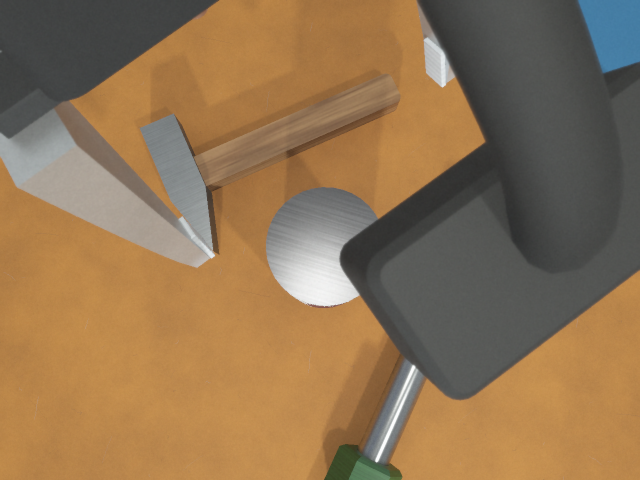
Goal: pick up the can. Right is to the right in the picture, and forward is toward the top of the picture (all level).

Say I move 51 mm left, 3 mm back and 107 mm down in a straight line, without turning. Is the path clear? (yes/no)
yes
